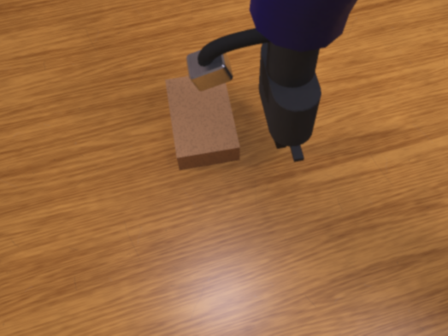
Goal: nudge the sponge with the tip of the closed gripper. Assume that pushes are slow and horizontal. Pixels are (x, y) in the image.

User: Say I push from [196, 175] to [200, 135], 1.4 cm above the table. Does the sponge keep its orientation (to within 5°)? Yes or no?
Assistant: Yes
